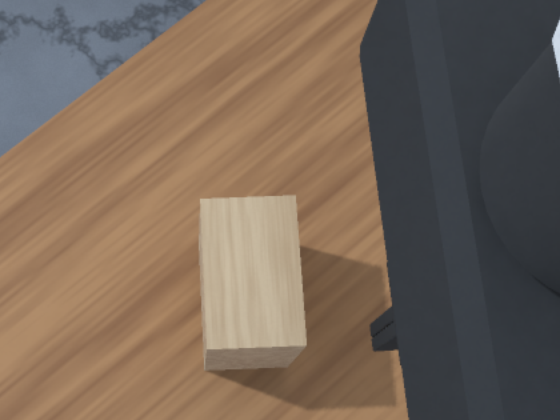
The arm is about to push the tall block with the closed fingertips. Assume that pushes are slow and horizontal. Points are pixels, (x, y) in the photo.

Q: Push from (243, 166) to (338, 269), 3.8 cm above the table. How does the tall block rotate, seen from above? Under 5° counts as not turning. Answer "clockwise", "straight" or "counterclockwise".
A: clockwise
